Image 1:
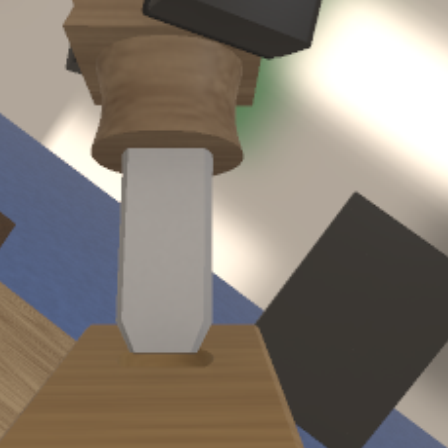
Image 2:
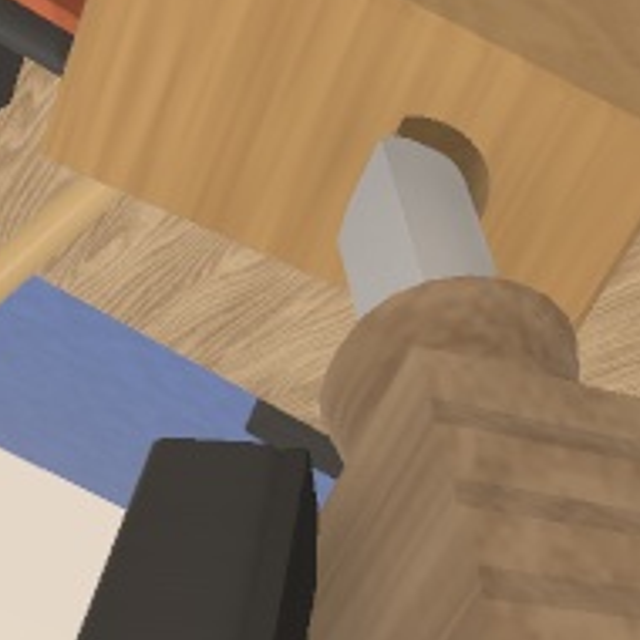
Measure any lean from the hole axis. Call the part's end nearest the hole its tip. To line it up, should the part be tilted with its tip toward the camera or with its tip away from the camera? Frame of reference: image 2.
Tilt it 5° with its tip away from the camera.
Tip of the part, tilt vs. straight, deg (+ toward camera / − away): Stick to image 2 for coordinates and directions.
5°
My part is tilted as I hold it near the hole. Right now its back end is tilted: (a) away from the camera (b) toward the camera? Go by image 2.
a
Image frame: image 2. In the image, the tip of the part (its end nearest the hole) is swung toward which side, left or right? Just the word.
left
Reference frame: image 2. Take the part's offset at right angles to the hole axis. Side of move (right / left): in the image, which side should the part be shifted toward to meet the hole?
Right
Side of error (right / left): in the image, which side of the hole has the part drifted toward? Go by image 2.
Left
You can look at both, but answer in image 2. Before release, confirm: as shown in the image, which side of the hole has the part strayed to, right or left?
Left
